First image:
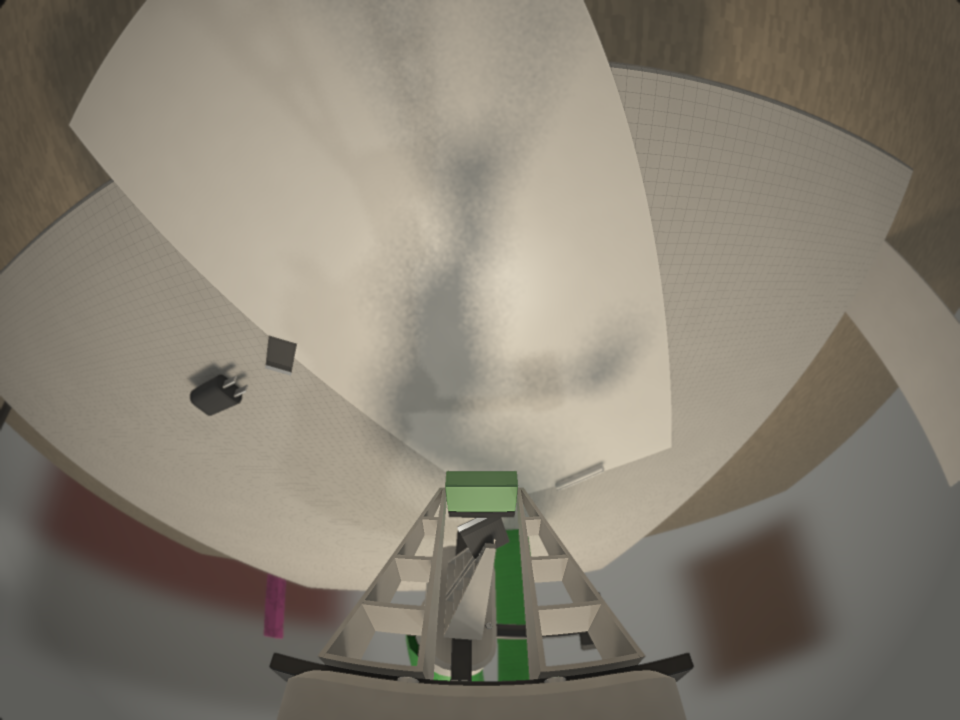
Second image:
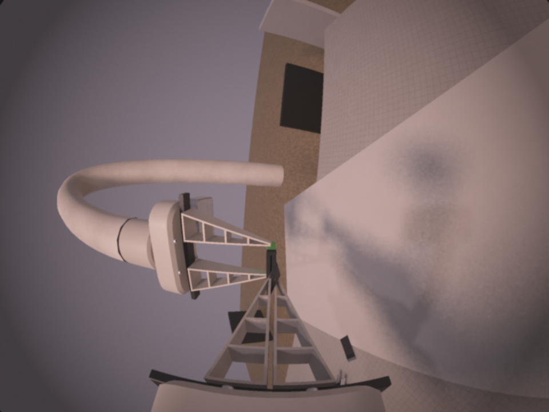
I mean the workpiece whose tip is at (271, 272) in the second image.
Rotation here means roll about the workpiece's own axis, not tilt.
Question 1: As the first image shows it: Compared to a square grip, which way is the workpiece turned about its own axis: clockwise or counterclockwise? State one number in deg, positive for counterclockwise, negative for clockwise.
23
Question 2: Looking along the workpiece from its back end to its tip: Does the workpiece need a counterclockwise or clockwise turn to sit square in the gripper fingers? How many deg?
23 degrees counterclockwise
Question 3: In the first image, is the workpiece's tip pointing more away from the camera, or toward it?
Toward
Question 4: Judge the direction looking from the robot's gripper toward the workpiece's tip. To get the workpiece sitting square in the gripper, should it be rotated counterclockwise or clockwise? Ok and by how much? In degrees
23 degrees counterclockwise
